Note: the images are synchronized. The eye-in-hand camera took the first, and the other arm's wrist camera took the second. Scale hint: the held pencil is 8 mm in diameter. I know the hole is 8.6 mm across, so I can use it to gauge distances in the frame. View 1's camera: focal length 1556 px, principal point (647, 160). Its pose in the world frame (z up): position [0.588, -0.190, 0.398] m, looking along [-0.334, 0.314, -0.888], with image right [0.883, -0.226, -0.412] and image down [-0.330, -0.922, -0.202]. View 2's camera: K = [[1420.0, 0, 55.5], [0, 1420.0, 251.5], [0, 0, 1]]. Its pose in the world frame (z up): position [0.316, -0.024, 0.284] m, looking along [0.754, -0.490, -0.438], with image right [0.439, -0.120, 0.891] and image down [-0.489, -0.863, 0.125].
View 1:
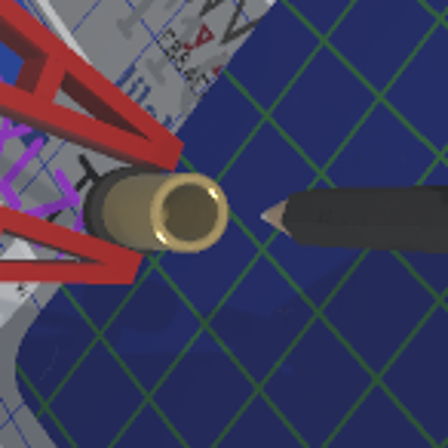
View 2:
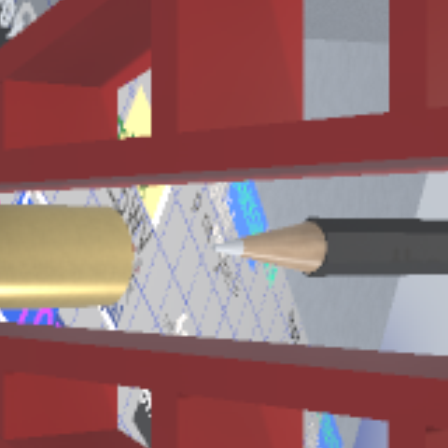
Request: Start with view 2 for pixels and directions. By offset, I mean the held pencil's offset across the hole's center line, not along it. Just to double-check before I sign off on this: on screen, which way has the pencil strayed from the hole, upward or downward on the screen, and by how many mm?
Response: Upward, 1.1 mm

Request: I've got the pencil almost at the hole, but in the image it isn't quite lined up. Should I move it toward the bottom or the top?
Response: bottom

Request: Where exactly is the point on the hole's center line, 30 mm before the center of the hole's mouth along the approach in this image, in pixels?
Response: (294, 255)

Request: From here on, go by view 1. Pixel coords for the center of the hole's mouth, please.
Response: (191, 212)

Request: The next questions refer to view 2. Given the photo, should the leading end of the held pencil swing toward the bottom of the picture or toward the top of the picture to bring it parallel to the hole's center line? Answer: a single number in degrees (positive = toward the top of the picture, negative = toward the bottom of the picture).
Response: 0

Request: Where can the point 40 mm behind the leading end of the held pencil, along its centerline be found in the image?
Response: (429, 246)

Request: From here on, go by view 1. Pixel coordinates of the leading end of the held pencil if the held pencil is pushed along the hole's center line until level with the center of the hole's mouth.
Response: (217, 214)

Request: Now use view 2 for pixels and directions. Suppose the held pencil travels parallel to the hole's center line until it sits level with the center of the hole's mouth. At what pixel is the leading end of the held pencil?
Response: (87, 247)

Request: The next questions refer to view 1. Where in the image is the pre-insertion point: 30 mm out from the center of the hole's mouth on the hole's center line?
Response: (262, 213)

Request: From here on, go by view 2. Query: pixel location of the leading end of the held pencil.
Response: (213, 247)

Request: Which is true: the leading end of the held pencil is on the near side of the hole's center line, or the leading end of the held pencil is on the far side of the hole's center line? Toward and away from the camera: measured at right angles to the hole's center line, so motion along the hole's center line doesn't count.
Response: Far side

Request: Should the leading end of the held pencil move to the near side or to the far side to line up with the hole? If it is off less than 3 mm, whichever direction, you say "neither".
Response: Near side

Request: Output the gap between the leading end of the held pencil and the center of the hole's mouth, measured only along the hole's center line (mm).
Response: 19.7 mm

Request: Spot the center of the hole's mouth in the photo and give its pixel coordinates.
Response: (105, 256)

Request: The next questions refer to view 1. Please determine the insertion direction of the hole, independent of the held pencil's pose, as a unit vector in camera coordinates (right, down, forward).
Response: [-0.56, 0.02, 0.82]

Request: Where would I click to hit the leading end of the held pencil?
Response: (263, 215)

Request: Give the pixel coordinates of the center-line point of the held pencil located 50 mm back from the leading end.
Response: (419, 218)

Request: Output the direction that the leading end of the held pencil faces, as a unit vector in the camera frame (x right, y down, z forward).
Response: [-0.56, 0.02, 0.82]
